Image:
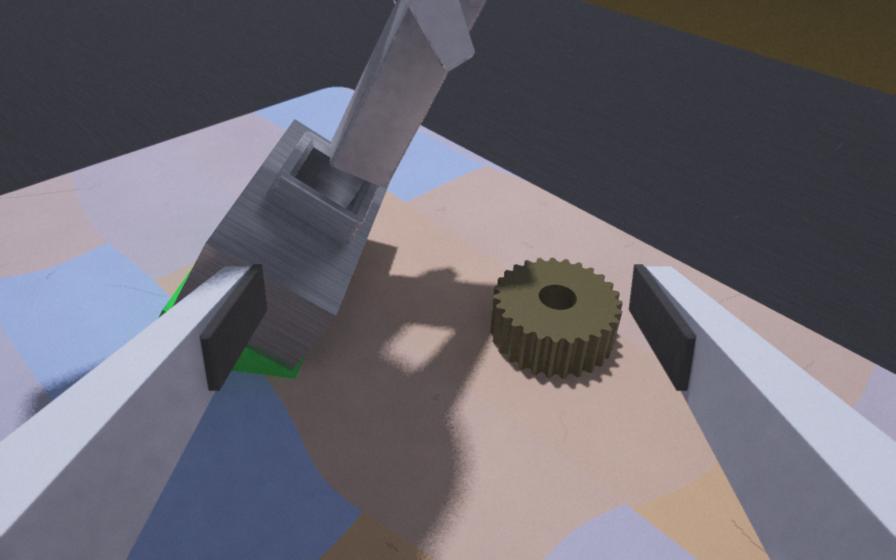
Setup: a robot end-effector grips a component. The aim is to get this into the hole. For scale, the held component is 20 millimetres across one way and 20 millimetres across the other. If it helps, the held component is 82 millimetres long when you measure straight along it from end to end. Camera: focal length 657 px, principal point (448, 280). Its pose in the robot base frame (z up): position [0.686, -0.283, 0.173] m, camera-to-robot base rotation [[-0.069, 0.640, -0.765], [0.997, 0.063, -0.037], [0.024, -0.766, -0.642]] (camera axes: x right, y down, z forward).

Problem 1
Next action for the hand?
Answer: Swing the component's back end 6° right and 10° to the near side, pivoting on its tip. Twist it 11° clockwise, as seen from its back end. Shift the component 5 mm left and 7 mm to the near side. Then guide it straight in.
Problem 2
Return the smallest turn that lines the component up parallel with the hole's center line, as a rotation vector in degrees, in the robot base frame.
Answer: [-5, 9, -5]
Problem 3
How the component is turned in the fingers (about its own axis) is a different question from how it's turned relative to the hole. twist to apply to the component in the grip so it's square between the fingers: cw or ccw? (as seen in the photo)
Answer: ccw
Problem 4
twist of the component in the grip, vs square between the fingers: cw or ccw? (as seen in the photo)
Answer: cw
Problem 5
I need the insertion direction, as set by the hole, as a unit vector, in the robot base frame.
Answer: [-0.04, -0.53, -0.85]
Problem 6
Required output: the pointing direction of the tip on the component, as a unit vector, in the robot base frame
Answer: [0.15, -0.45, -0.88]
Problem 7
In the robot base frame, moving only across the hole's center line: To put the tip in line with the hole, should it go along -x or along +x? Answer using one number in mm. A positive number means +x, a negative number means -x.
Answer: +6
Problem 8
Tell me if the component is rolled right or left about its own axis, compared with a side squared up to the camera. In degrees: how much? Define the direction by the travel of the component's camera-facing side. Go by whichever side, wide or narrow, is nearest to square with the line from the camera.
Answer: right, 12°
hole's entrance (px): (334, 175)
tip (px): (358, 163)
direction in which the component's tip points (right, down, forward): [-0.48, 0.74, 0.47]
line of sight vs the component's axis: 67°
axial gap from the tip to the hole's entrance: 5 mm
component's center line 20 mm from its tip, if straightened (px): (388, 119)
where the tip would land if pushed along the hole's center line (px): (352, 173)
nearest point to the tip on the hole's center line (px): (340, 165)
